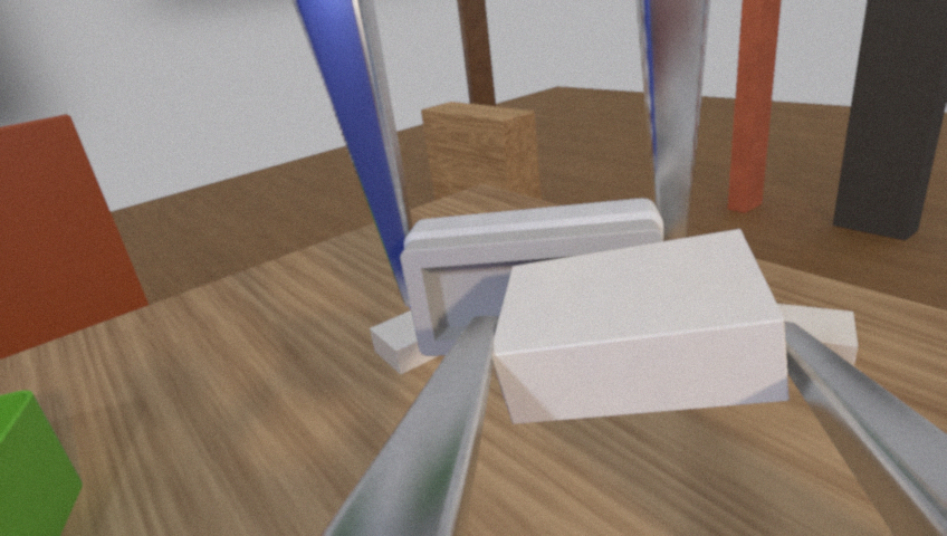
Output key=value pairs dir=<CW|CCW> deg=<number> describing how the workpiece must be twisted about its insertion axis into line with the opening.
dir=CW deg=7

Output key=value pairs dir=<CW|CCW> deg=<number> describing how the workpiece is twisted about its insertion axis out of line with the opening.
dir=CCW deg=7

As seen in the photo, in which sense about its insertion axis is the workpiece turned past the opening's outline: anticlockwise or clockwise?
anticlockwise

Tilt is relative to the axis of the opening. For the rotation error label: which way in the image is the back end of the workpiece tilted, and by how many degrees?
Left, 3°

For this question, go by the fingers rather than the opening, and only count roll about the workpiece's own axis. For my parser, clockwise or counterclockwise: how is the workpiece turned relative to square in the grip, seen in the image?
counterclockwise

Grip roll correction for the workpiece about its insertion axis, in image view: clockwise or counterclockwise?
clockwise

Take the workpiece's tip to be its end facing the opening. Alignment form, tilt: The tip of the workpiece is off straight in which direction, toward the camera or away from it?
The tip is off straight by 5° toward the camera.

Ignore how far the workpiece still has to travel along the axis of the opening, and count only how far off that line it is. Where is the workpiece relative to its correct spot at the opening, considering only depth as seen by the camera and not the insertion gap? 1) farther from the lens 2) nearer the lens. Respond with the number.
2

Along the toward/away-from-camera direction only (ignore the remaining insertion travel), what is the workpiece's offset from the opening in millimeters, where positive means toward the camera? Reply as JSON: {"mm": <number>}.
{"mm": 6.0}

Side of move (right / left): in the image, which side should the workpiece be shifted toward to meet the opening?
Left

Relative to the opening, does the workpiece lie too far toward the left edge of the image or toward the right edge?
It lies too far toward the right edge.

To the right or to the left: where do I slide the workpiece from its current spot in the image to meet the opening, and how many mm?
To the left, 24.3 mm
